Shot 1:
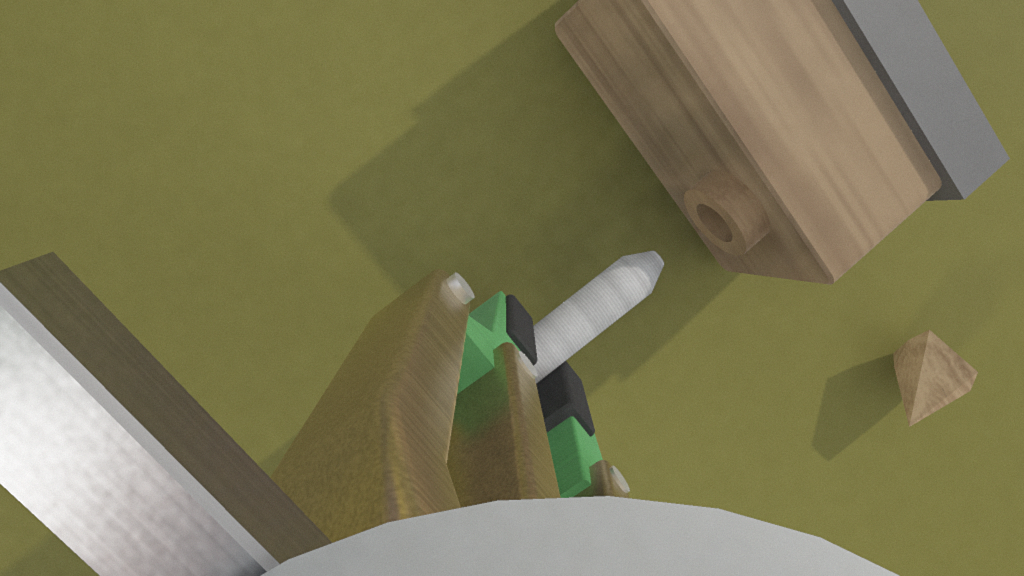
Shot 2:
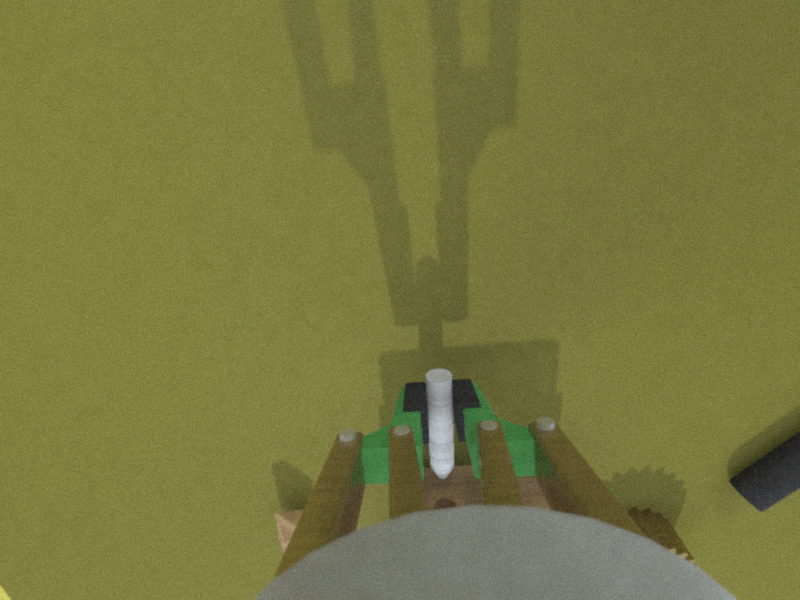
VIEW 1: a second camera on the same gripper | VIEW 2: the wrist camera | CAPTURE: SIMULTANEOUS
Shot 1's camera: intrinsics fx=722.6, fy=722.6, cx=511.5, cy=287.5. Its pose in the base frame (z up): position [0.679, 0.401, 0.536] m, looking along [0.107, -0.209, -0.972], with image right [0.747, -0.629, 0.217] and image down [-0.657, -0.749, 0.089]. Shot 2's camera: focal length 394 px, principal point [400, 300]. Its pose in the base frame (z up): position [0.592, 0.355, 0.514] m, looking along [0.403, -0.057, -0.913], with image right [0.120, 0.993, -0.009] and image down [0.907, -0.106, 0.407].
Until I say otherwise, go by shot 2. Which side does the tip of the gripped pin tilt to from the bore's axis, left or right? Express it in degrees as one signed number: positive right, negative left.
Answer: -1
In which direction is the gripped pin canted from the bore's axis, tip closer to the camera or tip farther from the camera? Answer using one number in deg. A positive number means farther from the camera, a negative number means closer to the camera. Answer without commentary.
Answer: -3
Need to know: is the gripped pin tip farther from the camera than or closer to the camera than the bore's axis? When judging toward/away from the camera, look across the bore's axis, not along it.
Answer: farther
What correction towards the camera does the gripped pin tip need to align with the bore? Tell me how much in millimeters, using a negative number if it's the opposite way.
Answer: 6.3
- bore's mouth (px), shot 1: [714, 223]
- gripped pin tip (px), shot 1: [658, 257]
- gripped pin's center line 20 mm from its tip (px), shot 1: [581, 317]
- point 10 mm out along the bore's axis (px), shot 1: [676, 255]
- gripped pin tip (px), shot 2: [442, 475]
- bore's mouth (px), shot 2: [445, 509]
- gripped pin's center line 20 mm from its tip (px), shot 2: [441, 434]
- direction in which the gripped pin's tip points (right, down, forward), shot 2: [0.07, 0.93, 0.35]
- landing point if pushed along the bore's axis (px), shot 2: [444, 495]
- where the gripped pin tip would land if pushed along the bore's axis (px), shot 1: [699, 222]
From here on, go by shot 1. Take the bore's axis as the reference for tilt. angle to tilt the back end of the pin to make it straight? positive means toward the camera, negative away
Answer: +3°
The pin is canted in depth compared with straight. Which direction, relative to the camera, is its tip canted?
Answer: Toward the camera
